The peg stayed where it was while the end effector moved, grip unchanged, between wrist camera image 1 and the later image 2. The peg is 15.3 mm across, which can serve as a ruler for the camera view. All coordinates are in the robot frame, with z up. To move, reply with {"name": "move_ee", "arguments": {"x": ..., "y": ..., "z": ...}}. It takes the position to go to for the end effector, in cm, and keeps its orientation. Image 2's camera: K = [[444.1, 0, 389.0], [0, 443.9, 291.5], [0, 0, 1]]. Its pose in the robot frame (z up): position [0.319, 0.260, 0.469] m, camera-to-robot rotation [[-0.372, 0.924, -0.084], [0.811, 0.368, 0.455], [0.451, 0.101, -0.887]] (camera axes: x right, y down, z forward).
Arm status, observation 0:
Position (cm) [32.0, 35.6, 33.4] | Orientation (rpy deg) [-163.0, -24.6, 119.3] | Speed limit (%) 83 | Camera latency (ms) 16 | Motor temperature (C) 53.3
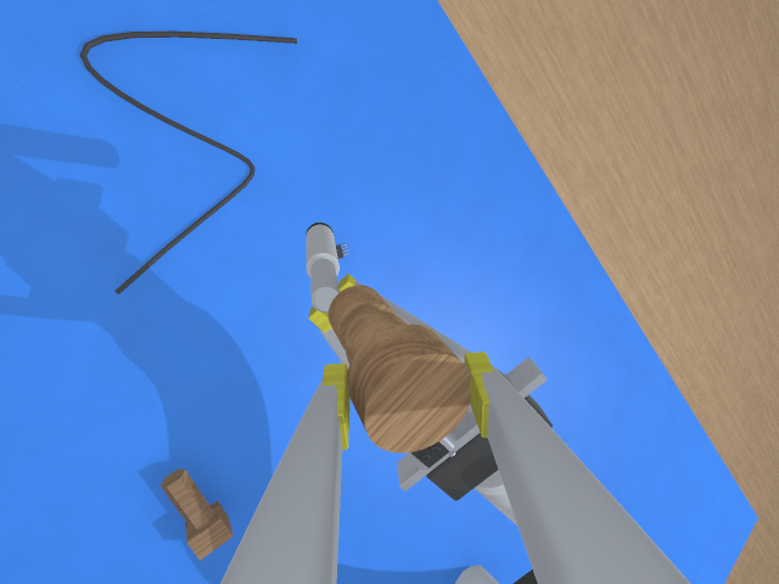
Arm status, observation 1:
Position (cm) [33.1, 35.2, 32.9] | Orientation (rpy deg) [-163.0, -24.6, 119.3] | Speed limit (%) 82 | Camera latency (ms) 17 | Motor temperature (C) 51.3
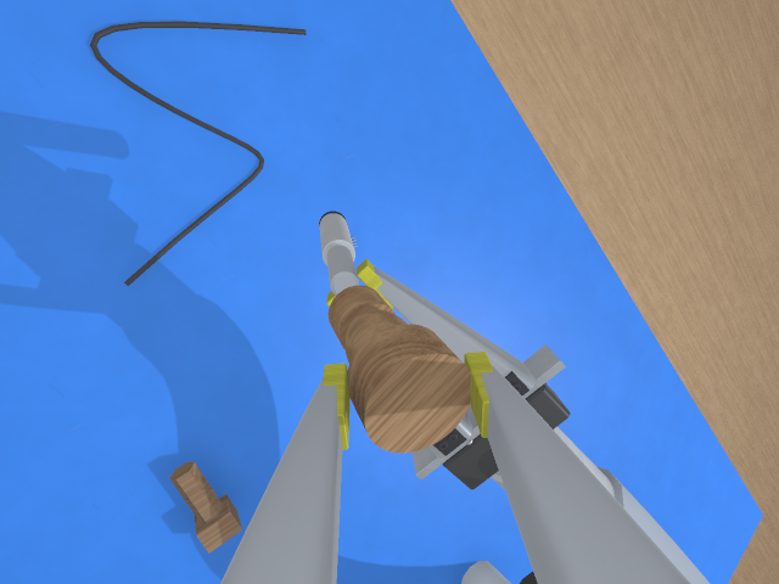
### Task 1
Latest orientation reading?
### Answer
[-163.0, -24.6, 119.3]

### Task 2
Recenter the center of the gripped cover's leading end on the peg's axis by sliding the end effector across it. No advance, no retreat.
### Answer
{"name": "move_ee", "arguments": {"x": 33.1, "y": 34.9, "z": 32.8}}
